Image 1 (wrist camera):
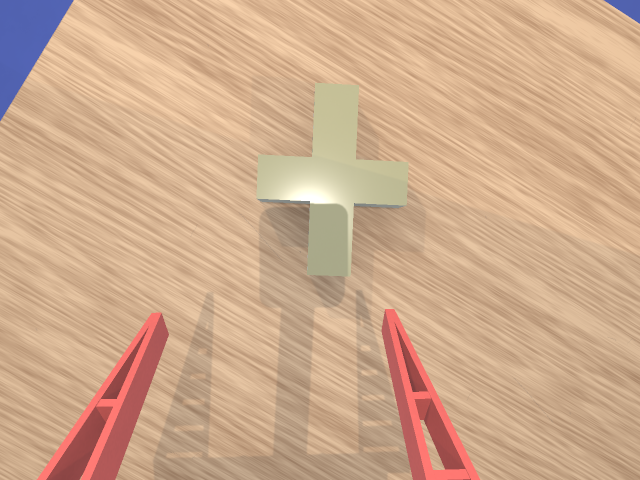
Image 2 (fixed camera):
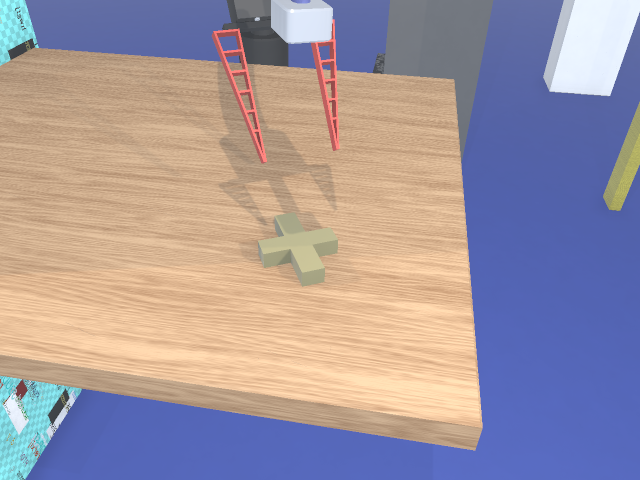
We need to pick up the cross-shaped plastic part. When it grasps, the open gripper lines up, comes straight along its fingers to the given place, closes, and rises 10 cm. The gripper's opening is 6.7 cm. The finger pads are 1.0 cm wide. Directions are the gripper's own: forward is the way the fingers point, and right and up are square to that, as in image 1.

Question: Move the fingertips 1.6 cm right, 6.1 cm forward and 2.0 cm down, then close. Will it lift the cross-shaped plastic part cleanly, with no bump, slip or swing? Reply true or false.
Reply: true

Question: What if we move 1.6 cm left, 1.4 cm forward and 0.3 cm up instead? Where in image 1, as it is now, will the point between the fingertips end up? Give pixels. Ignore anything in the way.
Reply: (230, 285)

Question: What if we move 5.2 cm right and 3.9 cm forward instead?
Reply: (412, 245)
